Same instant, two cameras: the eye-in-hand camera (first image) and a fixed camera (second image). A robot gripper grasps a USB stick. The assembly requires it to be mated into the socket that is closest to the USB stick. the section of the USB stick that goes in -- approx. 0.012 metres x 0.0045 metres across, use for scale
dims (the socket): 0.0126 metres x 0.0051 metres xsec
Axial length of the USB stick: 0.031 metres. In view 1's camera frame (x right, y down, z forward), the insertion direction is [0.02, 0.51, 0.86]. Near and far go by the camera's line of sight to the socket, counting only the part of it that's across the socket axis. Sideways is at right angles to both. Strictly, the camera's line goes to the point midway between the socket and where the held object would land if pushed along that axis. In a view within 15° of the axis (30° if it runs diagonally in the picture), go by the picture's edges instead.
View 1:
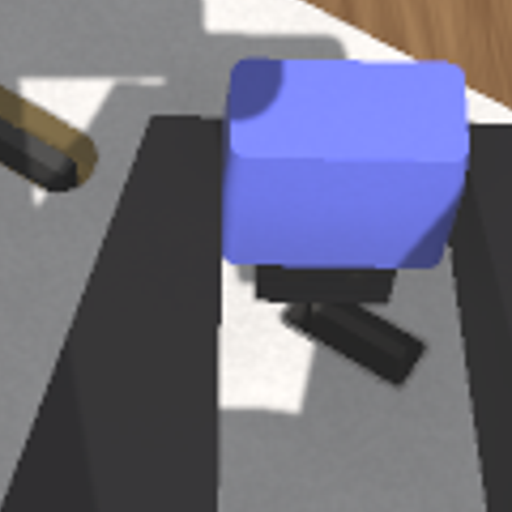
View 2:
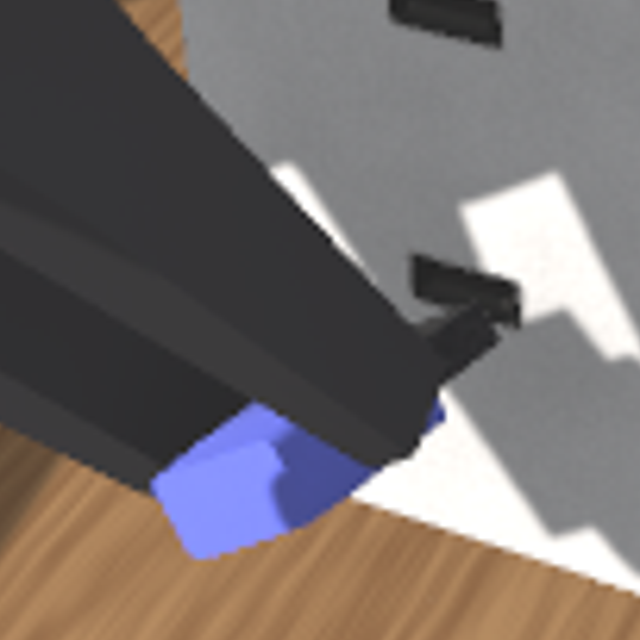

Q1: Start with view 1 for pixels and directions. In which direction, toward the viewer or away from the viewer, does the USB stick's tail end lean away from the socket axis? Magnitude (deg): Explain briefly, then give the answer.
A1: Tip at (320, 280)
30 mm back along its center line: (348, 112)
If it were straight, that would be at (335, 105)
The difference has a component of 6.0 px toward the viewer
At about 11.68 px/mm, that's 6.0 / 11.68 = 0.5 mm
Its tail end leans asin(0.5 / 30) = 1° that way, so its tip points away from the viewer
Answer: toward, 1 degree

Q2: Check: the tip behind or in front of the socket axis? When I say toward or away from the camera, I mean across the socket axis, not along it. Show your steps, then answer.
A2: View 1: tip at (320, 280), socket at (354, 332)
View 2: tip at (450, 334), socket at (465, 290)
Let g be the gap along the axis, d the offset away from view 1's camera, and s the offset to the right in view 1
s ≈ -3.5 mm
In view 1 it looks 4.0 mm out along the axis: 0.4 g + 0.91 d + 0.03 s = 4.0
In view 2 it looks 3.5 mm out along the axis: 0.74 g + 0.22 d + 0.64 s = 3.5
Solving: g = 7.4 mm, d = 1.3 mm
Answer: behind

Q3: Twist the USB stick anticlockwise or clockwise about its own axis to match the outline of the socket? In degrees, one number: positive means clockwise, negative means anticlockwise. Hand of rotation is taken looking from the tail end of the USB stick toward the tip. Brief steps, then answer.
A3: Across its tip, its midline runs from (253, 279) to (388, 282)
Matched to the socket, that would run from (263, 246) to (379, 315)
So it's rolled about 32° anticlockwise
Answer: 32

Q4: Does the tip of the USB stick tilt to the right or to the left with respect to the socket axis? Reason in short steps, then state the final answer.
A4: Tip at (320, 280)
30 mm back along its center line: (348, 112)
If it were straight, that would be at (335, 105)
The difference has a component of 13.1 px to the right
At about 13.7 px/mm, that's 13.1 / 13.7 = 1.0 mm
Its tail end leans asin(1.0 / 30) = 2° that way, so its tip points to the left
Answer: left

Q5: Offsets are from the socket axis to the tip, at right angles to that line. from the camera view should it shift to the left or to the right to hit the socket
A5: to the right
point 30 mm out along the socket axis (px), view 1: (375, 174)
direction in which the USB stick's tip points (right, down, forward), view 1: [-0.01, 0.50, 0.87]
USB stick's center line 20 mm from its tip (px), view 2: (310, 440)
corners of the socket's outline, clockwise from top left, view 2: (409, 252), (518, 283), (521, 330), (413, 297)
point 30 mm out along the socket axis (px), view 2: (265, 450)
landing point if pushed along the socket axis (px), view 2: (496, 296)
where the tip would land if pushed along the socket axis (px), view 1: (317, 315)
